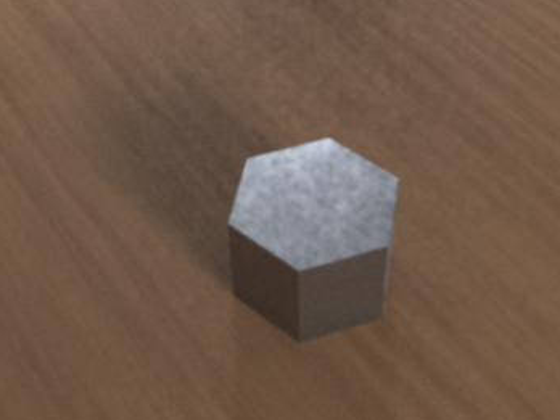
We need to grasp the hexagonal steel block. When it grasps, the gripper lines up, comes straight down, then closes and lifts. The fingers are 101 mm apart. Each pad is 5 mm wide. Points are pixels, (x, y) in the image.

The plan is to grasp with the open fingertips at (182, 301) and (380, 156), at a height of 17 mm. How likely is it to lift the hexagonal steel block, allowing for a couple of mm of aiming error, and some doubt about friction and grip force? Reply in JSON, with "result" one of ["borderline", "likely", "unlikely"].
{"result": "likely"}
